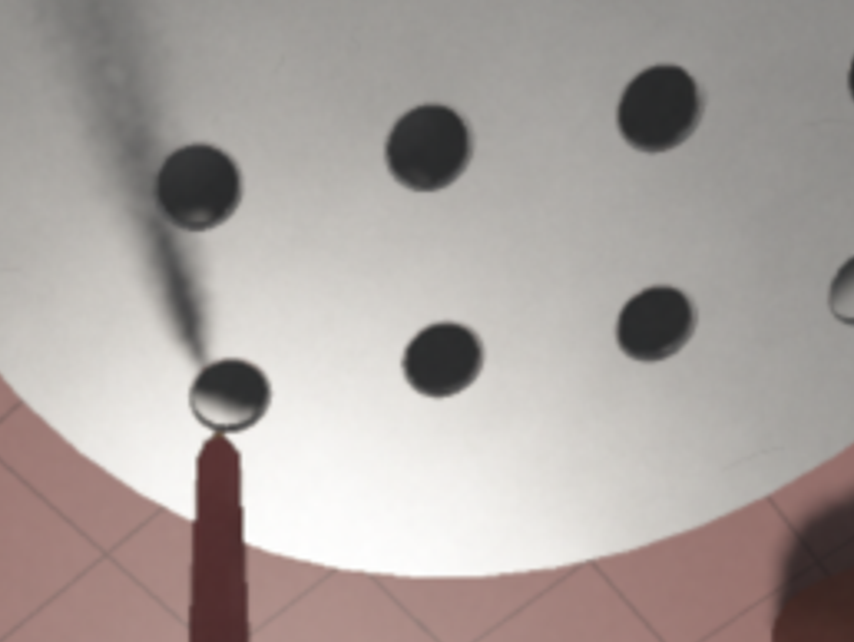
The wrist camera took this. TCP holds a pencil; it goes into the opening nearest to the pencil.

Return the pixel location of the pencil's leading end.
[218, 431]
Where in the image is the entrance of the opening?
[230, 396]
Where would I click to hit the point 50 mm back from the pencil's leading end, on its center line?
[218, 558]
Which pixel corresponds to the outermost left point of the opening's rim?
[193, 404]
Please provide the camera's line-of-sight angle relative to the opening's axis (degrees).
26 degrees
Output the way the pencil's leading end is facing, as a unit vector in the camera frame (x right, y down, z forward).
[0.01, -0.41, 0.91]
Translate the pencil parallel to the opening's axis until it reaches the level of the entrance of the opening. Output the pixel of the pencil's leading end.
[214, 414]
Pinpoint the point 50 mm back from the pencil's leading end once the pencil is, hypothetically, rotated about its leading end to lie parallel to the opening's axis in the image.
[249, 582]
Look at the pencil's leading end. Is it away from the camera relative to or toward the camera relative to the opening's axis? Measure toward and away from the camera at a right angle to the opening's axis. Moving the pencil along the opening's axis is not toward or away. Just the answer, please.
Away
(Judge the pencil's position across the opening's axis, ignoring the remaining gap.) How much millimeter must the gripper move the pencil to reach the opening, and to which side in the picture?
3.5 mm to the right
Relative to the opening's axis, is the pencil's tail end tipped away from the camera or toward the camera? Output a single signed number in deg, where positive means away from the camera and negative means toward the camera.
-6
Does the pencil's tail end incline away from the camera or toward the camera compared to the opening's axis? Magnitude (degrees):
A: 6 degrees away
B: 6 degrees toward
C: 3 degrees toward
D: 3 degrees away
B
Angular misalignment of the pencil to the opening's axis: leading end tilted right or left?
Right
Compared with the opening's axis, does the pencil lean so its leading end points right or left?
Right
